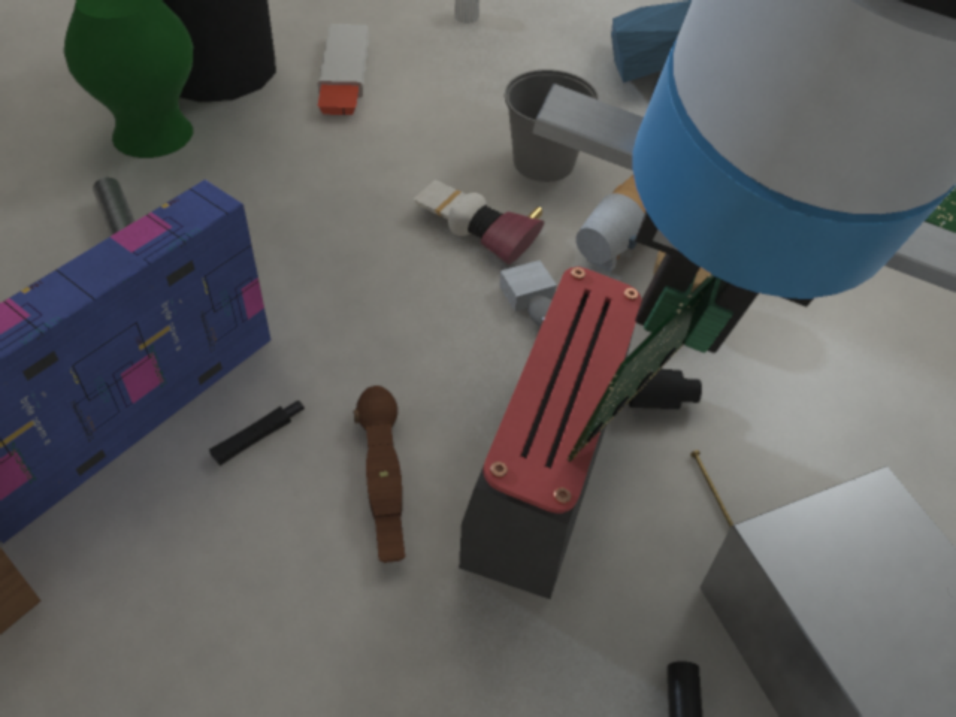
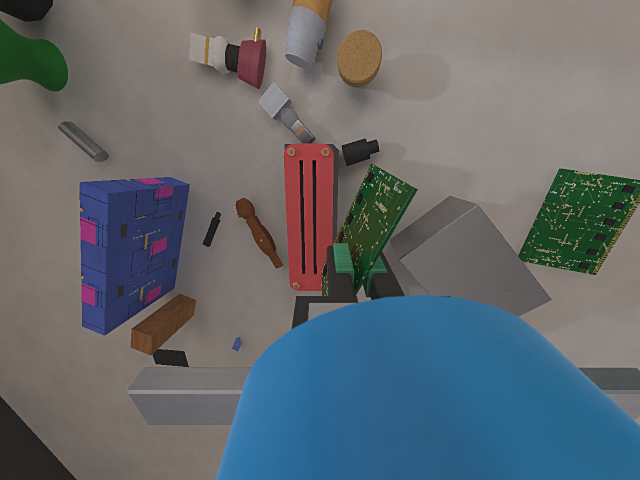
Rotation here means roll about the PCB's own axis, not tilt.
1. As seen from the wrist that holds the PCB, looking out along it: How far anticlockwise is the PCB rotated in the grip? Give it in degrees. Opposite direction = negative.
-22
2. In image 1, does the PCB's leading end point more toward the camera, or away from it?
away
